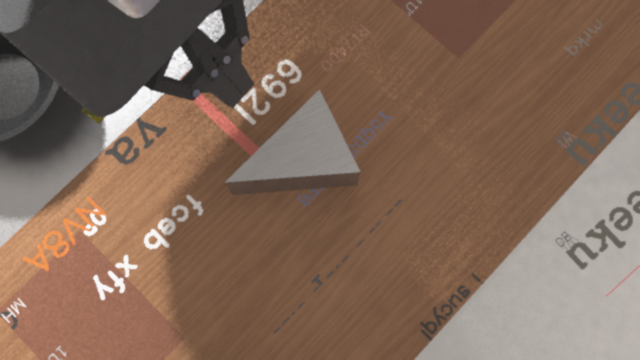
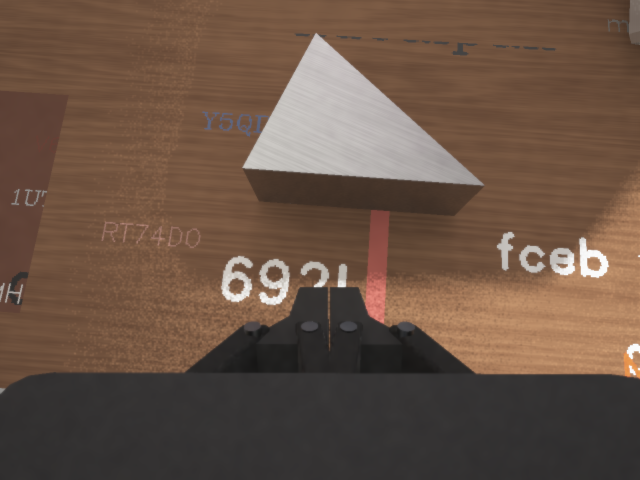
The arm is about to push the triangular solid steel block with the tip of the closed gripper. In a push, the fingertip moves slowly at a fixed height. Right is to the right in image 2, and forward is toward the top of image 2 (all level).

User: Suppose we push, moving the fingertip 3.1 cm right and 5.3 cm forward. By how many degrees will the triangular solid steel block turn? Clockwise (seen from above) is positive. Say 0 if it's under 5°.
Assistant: -37
